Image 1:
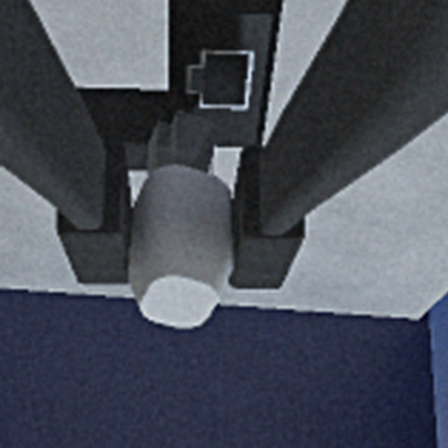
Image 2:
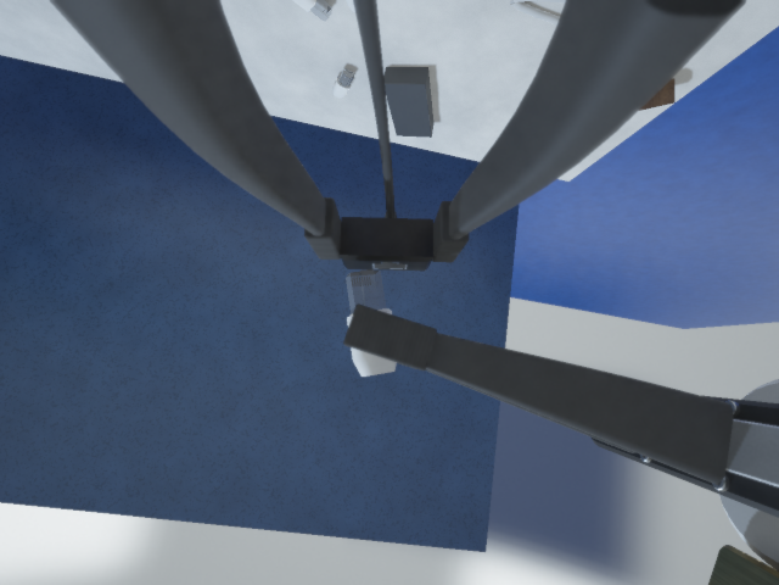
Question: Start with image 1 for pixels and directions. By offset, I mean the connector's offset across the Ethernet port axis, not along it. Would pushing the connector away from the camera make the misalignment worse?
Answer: Yes

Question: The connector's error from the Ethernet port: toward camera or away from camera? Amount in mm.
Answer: Away from camera, 9.8 mm.

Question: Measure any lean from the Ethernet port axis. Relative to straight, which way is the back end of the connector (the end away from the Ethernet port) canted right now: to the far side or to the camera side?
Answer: Camera side

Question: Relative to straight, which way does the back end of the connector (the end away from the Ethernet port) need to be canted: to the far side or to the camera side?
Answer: Far side

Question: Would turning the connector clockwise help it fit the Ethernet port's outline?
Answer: No.

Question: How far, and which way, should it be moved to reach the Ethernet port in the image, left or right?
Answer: 6.9 mm right

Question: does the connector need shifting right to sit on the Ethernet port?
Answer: yes

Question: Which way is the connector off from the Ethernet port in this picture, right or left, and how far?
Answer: Left, 6.9 mm
